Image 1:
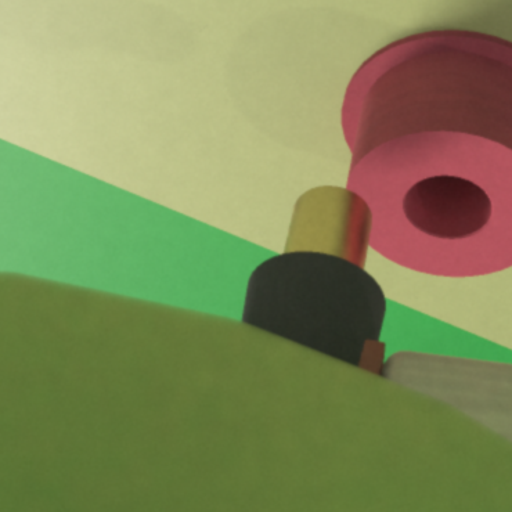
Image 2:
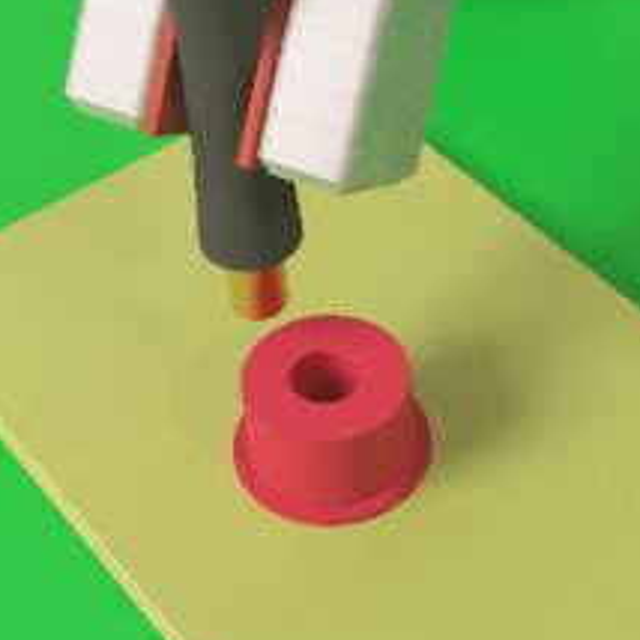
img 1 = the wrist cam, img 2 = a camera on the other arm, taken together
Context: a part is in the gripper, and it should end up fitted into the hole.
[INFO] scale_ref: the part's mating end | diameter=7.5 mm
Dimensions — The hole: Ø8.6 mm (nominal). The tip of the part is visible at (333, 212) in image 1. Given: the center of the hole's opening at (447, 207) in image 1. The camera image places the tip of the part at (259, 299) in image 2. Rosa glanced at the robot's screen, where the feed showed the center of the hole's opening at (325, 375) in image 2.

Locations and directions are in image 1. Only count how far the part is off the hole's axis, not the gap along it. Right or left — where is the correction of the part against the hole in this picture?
Right
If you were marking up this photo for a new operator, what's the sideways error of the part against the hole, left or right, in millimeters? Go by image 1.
Left, 11 mm
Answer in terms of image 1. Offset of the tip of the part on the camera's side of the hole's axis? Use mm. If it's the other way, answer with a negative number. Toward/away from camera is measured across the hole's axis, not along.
2
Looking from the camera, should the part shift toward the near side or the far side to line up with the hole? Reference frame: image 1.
Far side
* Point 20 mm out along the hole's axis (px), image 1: (429, 373)
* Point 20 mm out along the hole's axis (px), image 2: (312, 252)
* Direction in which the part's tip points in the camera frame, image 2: [0.09, 0.81, 0.58]
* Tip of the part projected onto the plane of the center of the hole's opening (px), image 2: (262, 330)
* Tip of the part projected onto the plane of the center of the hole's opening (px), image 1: (341, 173)
